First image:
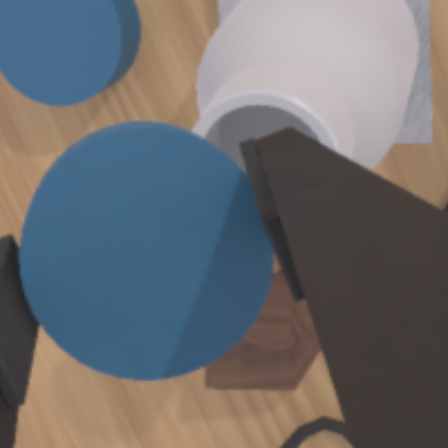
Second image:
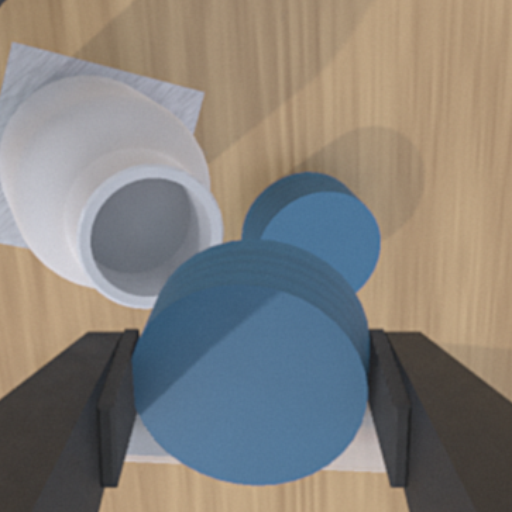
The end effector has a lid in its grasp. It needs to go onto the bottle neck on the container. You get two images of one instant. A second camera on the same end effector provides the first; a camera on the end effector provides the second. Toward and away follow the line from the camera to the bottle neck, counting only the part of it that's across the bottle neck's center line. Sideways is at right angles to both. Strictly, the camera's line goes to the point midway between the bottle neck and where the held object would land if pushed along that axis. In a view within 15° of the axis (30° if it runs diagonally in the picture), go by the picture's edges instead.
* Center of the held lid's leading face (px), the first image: [142, 236]
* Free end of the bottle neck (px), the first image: [262, 165]
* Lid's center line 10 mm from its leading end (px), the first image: [145, 249]
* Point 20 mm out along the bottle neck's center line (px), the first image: [234, 219]
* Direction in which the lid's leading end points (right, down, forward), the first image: [-0.04, -0.08, 1.00]
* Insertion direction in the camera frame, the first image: [0.30, -0.37, 0.88]
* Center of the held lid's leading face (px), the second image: [259, 337]
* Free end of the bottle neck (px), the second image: [151, 238]
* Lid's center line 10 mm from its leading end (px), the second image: [251, 374]
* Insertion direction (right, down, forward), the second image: [-0.31, -0.30, 0.90]
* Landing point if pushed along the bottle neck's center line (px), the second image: [198, 269]
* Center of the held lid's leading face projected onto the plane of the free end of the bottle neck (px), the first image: [203, 143]
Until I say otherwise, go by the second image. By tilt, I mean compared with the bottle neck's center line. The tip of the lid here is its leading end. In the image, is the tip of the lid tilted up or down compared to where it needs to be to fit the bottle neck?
up
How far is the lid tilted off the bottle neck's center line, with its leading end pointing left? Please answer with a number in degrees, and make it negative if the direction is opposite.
-25.0
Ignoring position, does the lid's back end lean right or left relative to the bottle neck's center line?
Left
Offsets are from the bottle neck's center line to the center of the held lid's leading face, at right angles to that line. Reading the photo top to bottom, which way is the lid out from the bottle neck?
Toward the bottom
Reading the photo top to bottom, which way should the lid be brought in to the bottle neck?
Toward the top
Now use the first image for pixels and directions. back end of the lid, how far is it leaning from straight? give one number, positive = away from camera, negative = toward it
-25.3°
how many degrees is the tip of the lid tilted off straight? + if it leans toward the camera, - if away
-25.3°
